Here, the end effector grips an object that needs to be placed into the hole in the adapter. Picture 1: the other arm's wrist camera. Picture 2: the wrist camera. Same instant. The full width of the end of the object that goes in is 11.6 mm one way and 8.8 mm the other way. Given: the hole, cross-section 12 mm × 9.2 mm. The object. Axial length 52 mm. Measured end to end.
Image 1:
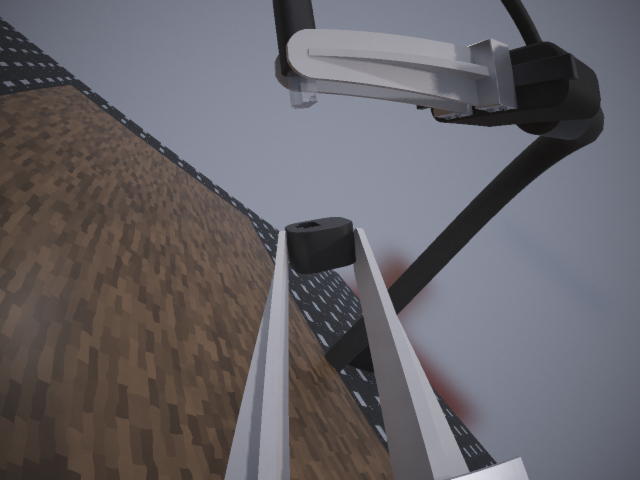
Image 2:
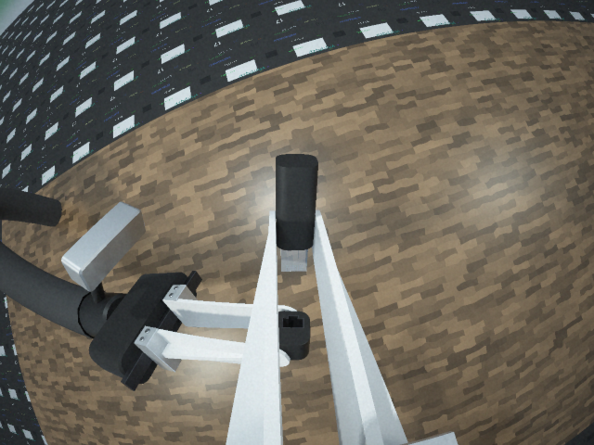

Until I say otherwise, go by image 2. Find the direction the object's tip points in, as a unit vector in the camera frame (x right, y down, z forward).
[-0.02, 0.86, 0.52]
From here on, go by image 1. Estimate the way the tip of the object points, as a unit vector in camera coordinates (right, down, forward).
[0.13, 0.97, 0.20]
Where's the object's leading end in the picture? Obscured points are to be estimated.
(306, 105)
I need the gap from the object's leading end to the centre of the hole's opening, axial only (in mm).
48.5
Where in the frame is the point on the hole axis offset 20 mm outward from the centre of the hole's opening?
(302, 175)
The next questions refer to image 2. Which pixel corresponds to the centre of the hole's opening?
(292, 322)
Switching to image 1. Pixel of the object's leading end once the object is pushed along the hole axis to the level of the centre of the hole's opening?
(321, 222)
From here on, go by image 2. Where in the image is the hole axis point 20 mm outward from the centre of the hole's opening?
(293, 300)
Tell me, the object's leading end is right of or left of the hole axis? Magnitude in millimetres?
0.2 mm right
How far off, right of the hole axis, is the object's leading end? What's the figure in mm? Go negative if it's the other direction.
0.2
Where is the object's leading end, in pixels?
(293, 267)
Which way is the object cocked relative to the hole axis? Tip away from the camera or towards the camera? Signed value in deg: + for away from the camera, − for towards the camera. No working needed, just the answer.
0
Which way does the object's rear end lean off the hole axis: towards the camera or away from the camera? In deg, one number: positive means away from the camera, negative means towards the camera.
0
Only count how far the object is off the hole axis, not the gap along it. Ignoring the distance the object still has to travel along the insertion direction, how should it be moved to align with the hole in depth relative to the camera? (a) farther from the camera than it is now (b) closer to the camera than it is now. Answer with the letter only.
a
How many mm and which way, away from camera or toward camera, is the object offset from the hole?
5.2 mm toward the camera.
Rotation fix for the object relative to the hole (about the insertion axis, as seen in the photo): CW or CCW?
CW
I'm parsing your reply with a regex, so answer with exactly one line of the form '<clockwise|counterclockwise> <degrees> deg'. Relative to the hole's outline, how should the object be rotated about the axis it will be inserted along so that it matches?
clockwise 5 deg
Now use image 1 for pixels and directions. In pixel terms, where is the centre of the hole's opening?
(309, 224)
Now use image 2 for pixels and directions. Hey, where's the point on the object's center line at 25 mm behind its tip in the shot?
(294, 221)
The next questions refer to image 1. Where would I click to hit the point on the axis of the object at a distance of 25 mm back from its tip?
(298, 49)
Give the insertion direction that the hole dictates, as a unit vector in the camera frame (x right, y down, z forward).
[0.13, 0.97, 0.22]
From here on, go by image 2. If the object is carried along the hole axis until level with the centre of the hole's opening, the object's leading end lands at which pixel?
(293, 329)
